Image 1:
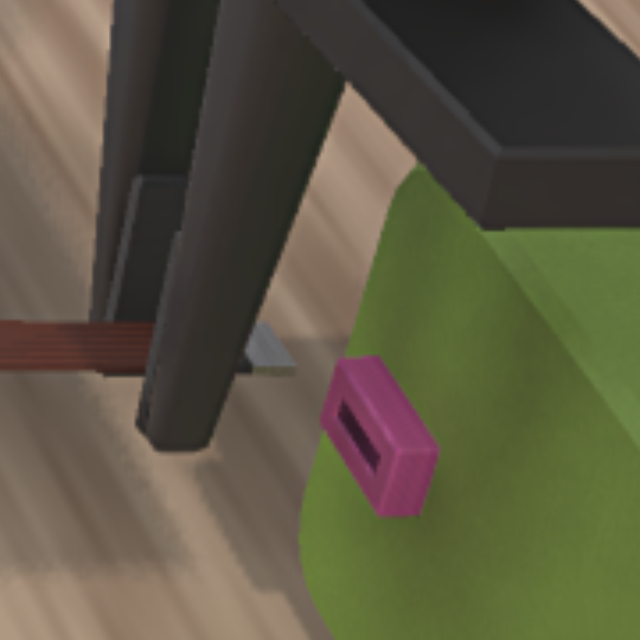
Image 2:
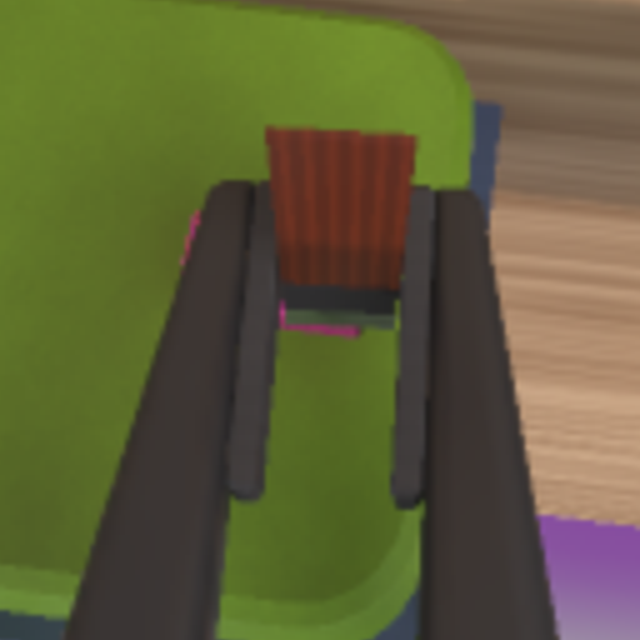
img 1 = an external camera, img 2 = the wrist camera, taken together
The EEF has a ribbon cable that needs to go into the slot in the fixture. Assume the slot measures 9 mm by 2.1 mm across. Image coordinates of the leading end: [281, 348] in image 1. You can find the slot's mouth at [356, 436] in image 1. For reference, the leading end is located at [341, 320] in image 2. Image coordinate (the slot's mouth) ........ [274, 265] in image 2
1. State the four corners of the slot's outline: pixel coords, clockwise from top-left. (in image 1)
[340, 397], [378, 457], [372, 476], [334, 416]
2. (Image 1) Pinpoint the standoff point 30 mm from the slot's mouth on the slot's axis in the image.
[33, 445]
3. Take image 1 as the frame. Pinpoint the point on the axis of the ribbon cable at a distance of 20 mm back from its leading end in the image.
[63, 346]
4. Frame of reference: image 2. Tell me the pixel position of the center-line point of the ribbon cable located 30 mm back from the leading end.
[341, 182]
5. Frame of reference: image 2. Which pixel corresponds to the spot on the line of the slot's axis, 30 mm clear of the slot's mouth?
[233, 120]
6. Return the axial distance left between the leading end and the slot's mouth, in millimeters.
5.9 mm
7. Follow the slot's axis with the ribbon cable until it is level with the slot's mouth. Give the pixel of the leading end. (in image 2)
[344, 340]
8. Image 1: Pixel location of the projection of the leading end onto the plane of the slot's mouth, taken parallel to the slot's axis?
[343, 347]
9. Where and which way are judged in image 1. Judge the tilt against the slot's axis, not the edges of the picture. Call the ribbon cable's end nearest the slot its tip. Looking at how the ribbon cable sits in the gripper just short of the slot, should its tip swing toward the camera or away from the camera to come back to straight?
Its tip should swing 2° away from the camera.
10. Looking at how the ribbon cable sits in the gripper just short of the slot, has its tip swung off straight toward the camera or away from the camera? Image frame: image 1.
Its tip has swung 2° toward the camera.
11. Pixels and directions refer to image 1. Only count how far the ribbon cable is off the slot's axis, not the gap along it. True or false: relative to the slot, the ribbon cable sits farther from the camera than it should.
True
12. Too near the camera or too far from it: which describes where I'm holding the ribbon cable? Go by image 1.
Too far from it.
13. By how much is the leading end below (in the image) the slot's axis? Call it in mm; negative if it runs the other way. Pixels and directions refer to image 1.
-7.8
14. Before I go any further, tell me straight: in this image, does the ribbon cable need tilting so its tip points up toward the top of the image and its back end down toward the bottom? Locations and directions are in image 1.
Yes
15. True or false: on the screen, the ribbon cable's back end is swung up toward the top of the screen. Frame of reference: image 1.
True
